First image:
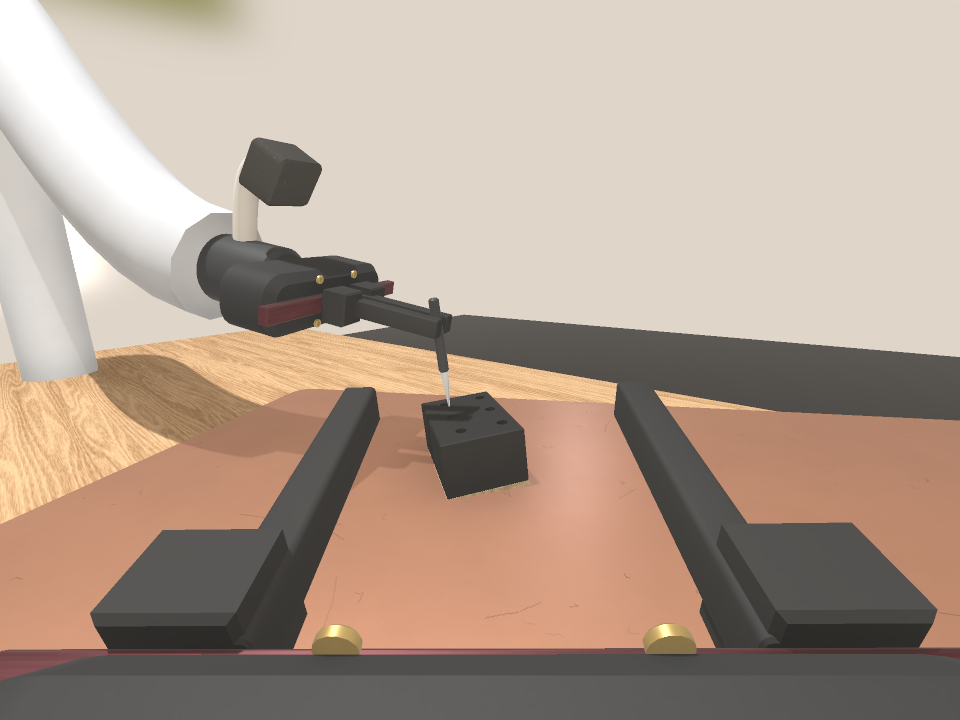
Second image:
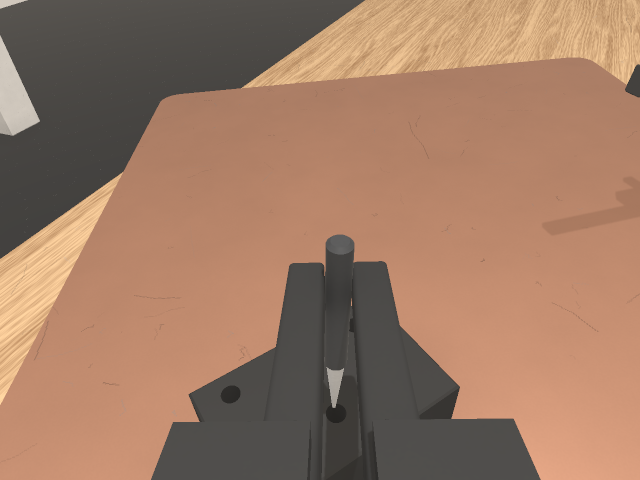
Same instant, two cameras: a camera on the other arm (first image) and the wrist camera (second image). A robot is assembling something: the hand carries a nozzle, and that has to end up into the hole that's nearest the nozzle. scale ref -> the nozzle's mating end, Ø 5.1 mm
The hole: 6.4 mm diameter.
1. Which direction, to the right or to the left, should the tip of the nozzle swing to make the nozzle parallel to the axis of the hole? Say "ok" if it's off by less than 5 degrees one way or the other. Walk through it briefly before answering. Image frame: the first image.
Tip at (449, 405)
50 mm back along its center line: (437, 326)
If it were straight, that would be at (438, 325)
The difference has a component of 1.3 px to the left
At about 1.73 px/mm, that's 1.3 / 1.73 = 0.8 mm
Its back end leans asin(0.8 / 50) = 1° that way, so its tip points to the right
Answer: ok
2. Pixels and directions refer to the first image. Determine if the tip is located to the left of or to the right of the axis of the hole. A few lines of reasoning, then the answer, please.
Tip at (449, 405), hole at (452, 416)
Gap along the axis ≈ 6.6 mm
Pushed straight in, it lands at (450, 416)
Its miss has a component of 1.6 px to the left
Scale that way ≈ 1.64 px/mm
Offset = 1.6 / 1.64 = 1.0 mm
Answer: Left
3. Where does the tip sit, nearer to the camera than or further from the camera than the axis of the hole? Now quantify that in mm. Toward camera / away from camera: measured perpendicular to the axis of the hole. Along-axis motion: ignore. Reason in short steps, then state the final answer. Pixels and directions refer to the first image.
The first image: tip at (449, 405), hole at (452, 416)
The second image: tip at (333, 406), hole at (336, 413)
Let g be the gap along the axis, d the offset away from the first image's camera, and s the offset to the right in the first image
s ≈ -1.0 mm
In the first image it looks 6.6 mm out along the axis: 0.93 g + 0.36 d = 6.6
In the second image it looks -0.6 mm across the axis (right is positive): -0.92 d - 0.4 s = -0.6
Solving: g = 6.7 mm, d = 1.1 mm
Answer: 1.1 mm further
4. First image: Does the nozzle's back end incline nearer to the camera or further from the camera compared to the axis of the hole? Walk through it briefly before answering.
If it were straight, the nozzle would be seen about 70° from end-on
It's seen about 68° from end-on
Its back end leans 70 - 68 = 2° nearer to the camera, so its tip points further from the camera
Answer: Nearer
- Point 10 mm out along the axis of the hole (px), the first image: (450, 401)
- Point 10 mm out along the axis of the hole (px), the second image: (335, 396)
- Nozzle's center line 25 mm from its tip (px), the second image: (335, 357)
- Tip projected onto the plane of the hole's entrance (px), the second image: (334, 417)
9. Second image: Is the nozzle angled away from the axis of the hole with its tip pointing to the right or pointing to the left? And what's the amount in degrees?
2 degrees left
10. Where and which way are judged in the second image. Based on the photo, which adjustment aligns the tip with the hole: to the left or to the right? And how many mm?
0.6 mm right
